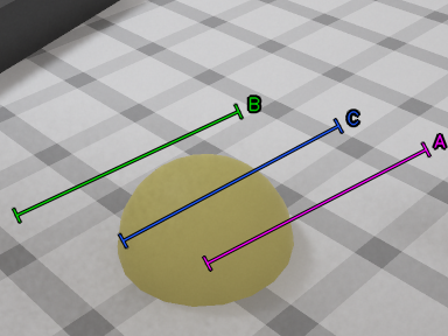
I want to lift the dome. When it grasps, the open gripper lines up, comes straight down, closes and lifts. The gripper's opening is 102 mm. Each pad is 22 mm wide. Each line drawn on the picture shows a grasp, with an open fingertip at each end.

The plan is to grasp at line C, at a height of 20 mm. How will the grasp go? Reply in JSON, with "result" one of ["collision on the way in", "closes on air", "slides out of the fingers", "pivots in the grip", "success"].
{"result": "slides out of the fingers"}
